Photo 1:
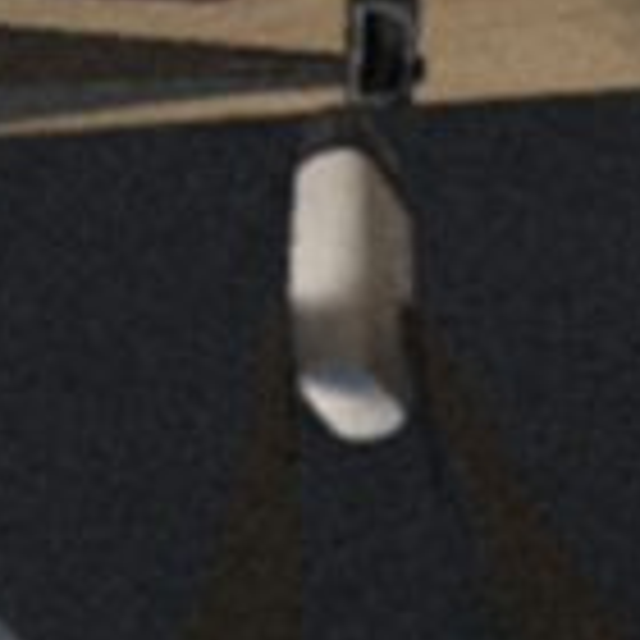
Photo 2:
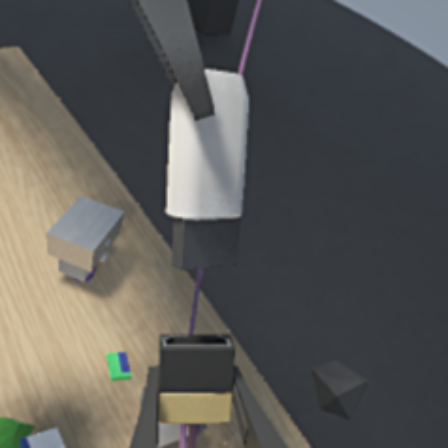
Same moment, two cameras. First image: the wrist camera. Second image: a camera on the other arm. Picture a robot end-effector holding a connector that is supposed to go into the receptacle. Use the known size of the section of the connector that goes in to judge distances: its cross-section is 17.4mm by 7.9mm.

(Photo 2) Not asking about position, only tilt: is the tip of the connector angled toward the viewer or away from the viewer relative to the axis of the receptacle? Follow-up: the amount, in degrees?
2° away
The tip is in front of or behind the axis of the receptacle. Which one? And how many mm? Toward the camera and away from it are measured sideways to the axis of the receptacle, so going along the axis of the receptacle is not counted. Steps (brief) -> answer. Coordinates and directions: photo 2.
Photo 2: tip at [201, 263], receptacle at [196, 340]
Photo 1: tip at [354, 143], receptacle at [382, 55]
Let g be the gap along the axis, d the offset away from photo 2's camera, and s the offset to the right in photo 2
s ≈ 1.0 mm
In photo 2 it looks 20.0 mm out along the axis: 0.94 g + 0.35 d = 20.0
In photo 1 it looks -5.6 mm across the axis (right is positive): 0.97 d - 0.23 s = -5.6
Solving: g = 23.3 mm, d = -5.5 mm
Answer: 5.5 mm in front
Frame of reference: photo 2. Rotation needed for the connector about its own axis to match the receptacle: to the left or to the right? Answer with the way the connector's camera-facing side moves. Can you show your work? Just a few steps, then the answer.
Across its tip, its midline runs from [173, 267] to [227, 260]
Matched to the receptacle, that would run from [168, 262] to [234, 265]
So it's rolled about 30° to the right
Answer: left
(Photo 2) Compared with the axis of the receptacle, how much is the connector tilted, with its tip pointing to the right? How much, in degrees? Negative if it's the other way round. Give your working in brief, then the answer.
Tip at [201, 263]
30 mm back along its center line: [208, 148]
If it were straight, that would be at [203, 148]
The difference has a component of 5.2 px to the right
At about 3.99 px/mm, that's 5.2 / 3.99 = 1.3 mm
Its rear end leans asin(1.3 / 30) = 2° that way, so its tip points to the left
Answer: -2
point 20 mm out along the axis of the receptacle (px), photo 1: [390, 127]
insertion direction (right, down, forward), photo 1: [0.03, -0.62, 0.79]
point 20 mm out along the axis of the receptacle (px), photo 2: [197, 271]
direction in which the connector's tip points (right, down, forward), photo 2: [-0.04, 0.94, 0.34]
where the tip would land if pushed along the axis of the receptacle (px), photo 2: [199, 347]
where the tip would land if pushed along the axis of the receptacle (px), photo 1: [348, 57]
